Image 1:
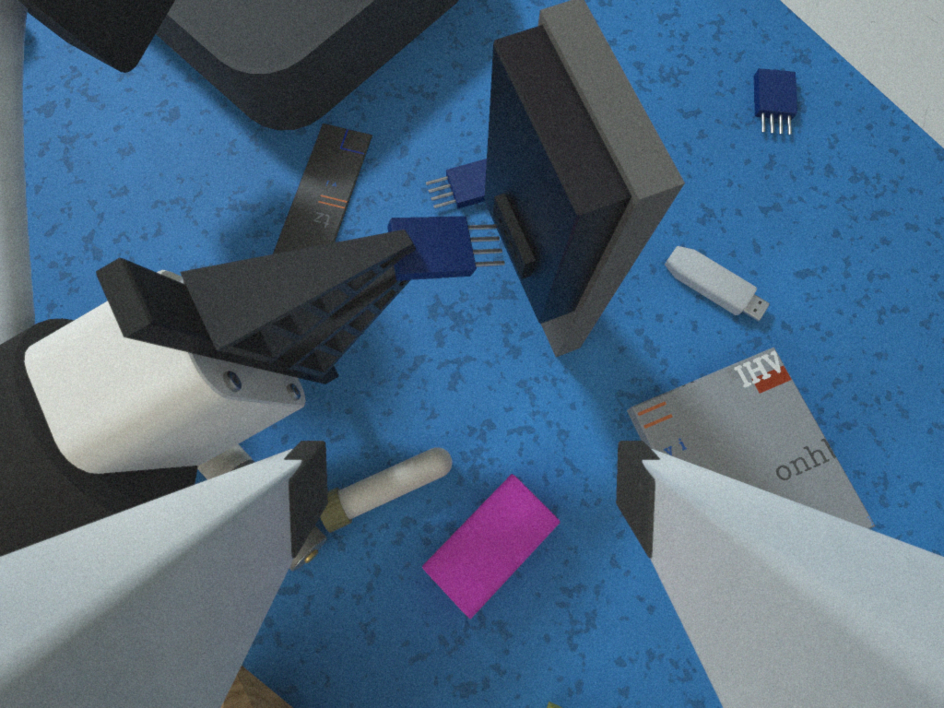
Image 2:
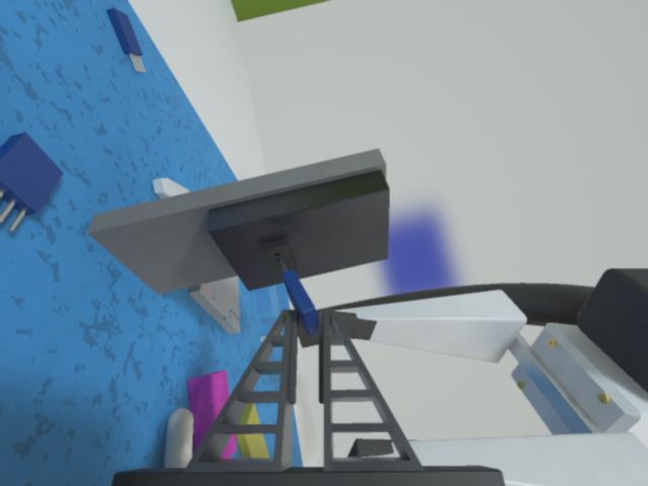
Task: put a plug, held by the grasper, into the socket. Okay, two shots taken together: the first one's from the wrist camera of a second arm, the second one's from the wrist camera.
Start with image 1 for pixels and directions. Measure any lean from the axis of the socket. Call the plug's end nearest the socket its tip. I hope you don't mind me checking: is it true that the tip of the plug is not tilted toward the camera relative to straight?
Yes
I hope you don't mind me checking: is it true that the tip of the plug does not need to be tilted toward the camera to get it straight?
No
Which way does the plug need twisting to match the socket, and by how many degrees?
Counterclockwise, 4°
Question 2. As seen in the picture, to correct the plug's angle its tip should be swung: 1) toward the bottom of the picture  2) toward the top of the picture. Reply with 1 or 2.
2
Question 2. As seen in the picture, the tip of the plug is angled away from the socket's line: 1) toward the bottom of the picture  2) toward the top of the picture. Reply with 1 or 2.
1
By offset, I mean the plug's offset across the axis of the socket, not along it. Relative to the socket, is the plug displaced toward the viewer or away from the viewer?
Toward the viewer
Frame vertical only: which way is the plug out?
Toward the bottom
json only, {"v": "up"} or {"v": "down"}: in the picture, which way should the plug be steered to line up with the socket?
{"v": "up"}
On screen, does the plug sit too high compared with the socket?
No
